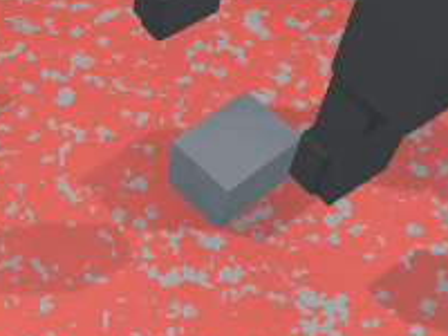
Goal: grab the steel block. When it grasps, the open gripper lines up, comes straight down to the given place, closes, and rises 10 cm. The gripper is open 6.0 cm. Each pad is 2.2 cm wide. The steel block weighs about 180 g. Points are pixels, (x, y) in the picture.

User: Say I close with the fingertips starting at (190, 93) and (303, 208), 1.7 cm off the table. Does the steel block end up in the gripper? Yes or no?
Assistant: Yes
